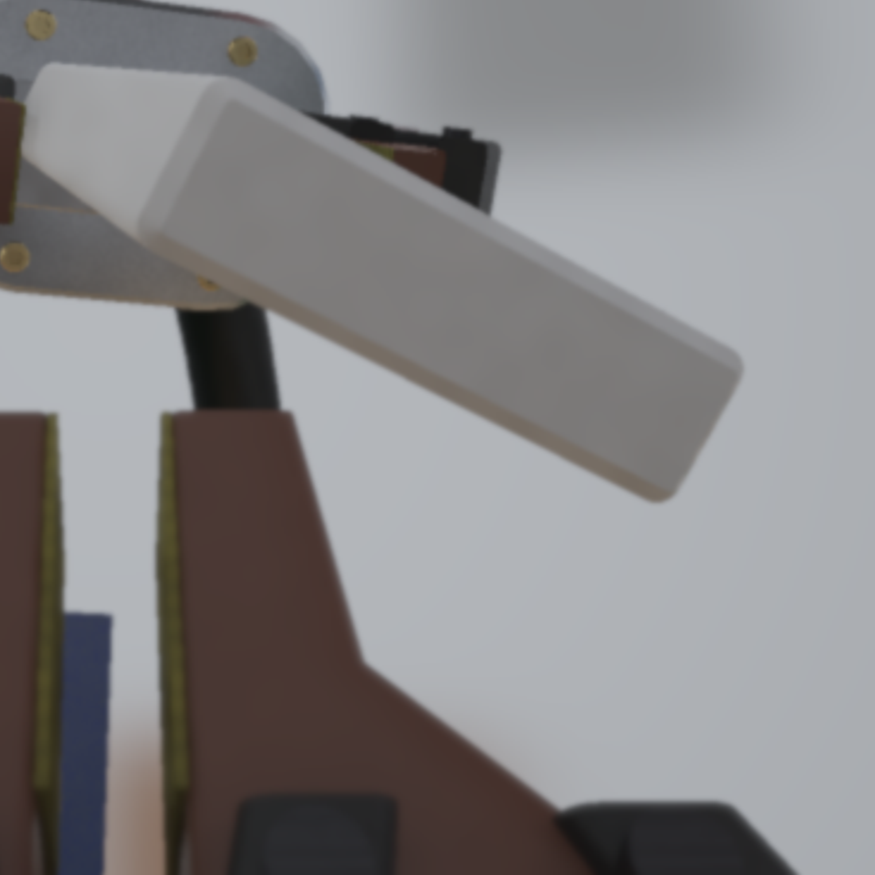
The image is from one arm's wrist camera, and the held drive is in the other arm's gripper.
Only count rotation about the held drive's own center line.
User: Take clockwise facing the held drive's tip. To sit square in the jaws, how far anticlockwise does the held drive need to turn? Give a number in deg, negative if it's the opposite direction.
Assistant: 20.5
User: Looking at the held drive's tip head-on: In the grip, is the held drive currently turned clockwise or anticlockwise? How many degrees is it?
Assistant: clockwise, 20.5 degrees
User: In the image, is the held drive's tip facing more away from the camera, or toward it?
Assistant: toward
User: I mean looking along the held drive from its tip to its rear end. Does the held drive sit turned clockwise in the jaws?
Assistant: yes
